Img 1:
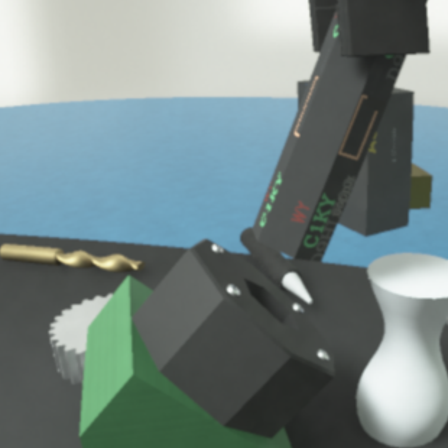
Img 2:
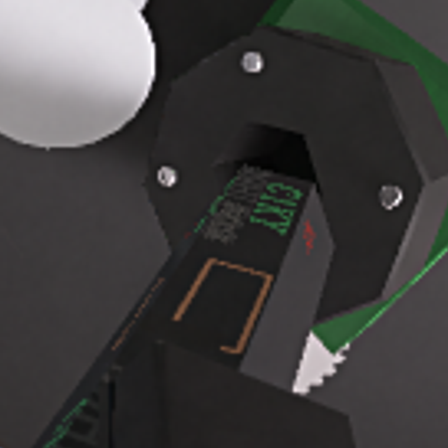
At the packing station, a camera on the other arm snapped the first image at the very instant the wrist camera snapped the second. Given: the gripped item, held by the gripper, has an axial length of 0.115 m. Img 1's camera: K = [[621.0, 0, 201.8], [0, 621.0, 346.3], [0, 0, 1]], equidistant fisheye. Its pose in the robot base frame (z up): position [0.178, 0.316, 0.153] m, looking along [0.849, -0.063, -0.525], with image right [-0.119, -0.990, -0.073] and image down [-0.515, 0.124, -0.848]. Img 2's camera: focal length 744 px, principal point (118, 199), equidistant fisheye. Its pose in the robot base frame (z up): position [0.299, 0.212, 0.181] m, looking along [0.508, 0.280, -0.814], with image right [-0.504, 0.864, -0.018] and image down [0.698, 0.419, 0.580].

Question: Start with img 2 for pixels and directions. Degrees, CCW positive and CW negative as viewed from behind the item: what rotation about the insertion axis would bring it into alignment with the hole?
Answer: 4°

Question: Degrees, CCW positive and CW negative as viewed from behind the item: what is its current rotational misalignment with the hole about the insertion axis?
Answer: -4°

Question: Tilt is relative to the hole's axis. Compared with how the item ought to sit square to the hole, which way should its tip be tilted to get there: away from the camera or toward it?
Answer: Toward it

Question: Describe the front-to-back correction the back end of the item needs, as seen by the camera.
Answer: Leaning away from the camera

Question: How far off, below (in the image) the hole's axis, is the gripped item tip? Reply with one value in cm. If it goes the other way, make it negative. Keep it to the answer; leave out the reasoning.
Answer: 0.91

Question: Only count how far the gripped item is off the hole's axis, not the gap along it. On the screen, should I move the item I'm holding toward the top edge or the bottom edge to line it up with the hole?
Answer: top

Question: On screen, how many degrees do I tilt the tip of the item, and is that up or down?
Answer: 18°, down

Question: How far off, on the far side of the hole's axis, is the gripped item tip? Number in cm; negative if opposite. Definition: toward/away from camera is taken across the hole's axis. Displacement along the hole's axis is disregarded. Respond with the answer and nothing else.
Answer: -0.72

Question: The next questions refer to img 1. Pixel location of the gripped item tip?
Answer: (286, 245)

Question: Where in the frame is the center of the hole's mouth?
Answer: (271, 304)

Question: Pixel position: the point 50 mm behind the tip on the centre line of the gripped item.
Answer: (345, 98)

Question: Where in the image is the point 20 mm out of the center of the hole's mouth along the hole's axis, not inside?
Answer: (311, 260)

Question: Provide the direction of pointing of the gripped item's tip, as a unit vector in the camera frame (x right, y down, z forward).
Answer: [-0.32, 0.84, 0.44]

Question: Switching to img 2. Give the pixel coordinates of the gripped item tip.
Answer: (267, 228)

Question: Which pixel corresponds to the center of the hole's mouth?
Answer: (265, 179)

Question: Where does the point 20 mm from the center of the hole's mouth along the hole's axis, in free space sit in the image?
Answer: (217, 191)

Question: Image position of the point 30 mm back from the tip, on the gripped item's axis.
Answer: (225, 314)

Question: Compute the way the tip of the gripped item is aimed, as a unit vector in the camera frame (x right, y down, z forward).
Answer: [0.37, -0.38, 0.85]

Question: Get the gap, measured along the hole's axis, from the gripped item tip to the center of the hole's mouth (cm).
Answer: 1.89 cm

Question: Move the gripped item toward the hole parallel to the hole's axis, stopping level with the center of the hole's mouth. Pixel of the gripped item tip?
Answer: (308, 213)

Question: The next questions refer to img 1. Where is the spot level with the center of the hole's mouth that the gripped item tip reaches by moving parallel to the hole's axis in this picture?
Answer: (247, 288)
